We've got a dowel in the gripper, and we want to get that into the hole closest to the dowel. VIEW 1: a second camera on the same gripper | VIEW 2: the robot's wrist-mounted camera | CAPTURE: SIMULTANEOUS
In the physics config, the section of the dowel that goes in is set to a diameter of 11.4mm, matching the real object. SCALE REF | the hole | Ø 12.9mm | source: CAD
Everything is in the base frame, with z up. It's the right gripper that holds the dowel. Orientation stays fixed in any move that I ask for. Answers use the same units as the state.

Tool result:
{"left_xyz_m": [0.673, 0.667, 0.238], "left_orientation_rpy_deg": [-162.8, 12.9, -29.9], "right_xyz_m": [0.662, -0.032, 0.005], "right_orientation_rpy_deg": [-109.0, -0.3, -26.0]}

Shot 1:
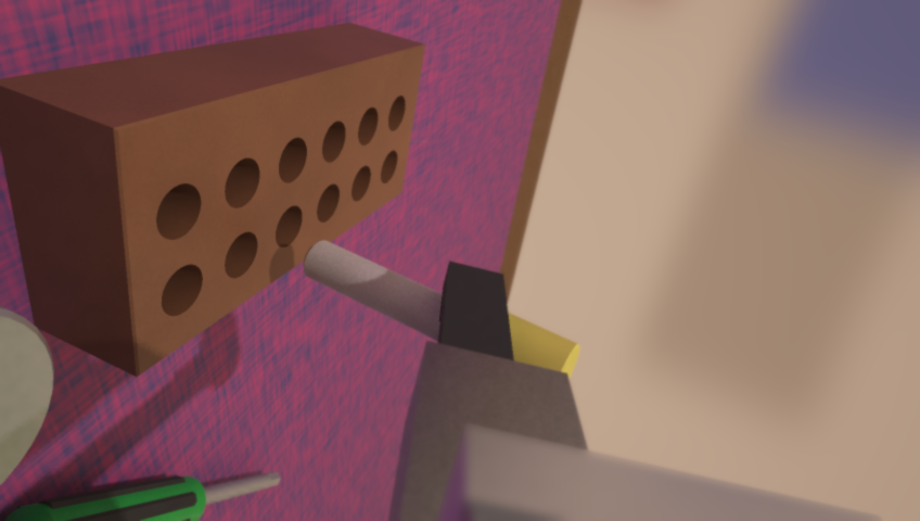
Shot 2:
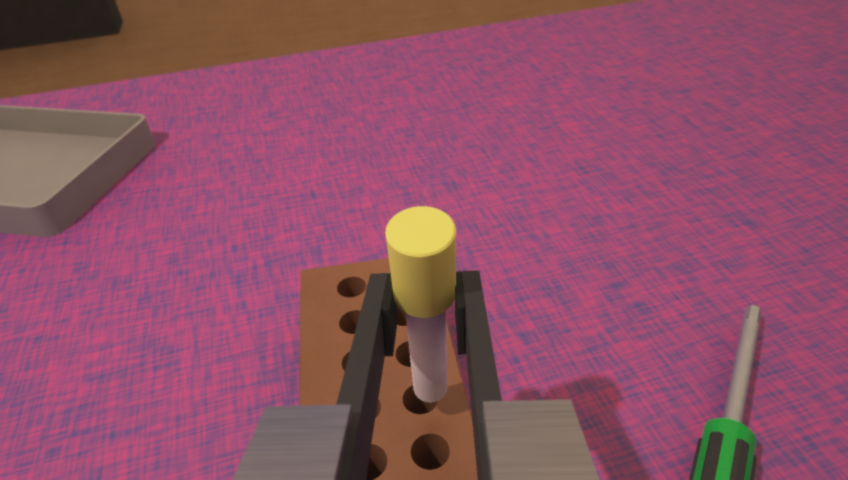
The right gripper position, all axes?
[0.662, -0.032, 0.005]
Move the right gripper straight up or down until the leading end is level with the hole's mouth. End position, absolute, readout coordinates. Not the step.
[0.662, -0.032, -0.007]
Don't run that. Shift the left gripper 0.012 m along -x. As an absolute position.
[0.661, 0.667, 0.238]
